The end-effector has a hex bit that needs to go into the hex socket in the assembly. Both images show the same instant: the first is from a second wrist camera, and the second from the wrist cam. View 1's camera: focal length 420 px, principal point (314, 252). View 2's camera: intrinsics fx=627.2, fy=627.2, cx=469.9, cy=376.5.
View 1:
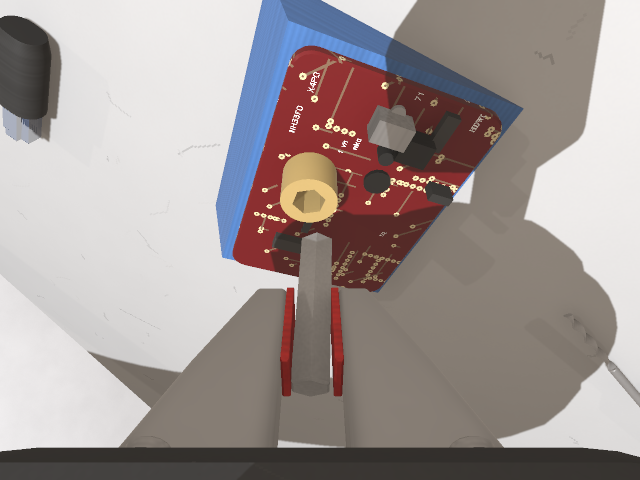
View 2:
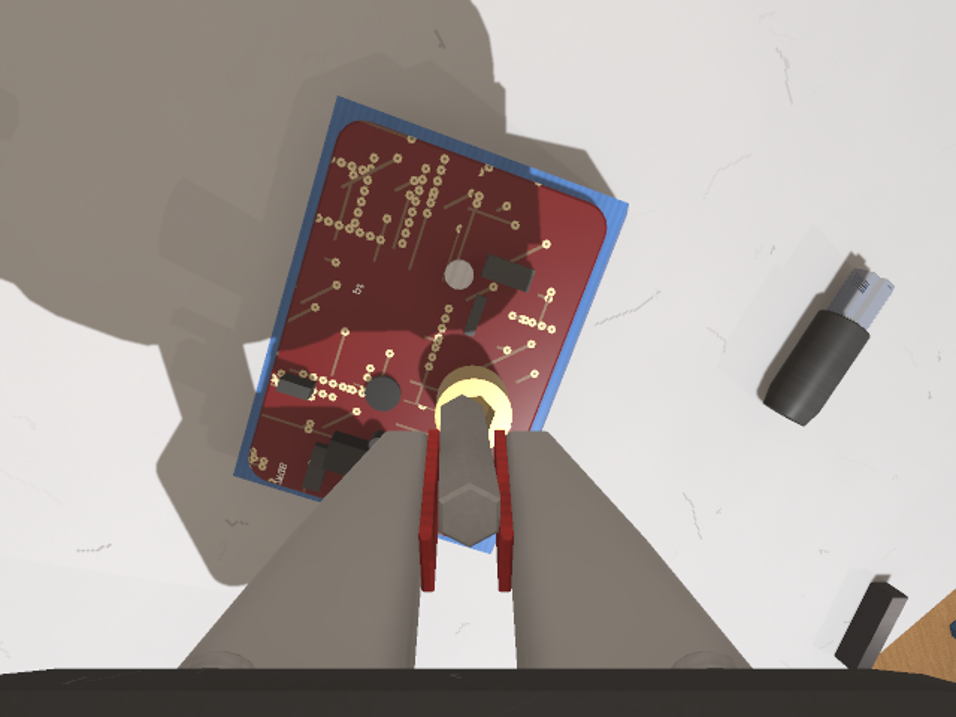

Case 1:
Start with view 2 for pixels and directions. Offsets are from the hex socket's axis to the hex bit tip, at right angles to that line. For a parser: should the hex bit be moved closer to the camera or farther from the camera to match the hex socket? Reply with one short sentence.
It should be moved farther from the camera.

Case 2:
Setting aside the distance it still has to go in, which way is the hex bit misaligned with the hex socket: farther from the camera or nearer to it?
Nearer

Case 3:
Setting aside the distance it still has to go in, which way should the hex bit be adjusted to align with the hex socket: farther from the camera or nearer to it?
Farther

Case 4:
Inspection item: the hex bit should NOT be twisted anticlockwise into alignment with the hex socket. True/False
True

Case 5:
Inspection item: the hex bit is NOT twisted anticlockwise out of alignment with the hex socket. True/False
False

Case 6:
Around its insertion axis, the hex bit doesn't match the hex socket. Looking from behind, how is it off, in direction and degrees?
Counter-clockwise by 19°

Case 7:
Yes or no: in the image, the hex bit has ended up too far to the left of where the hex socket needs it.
Yes
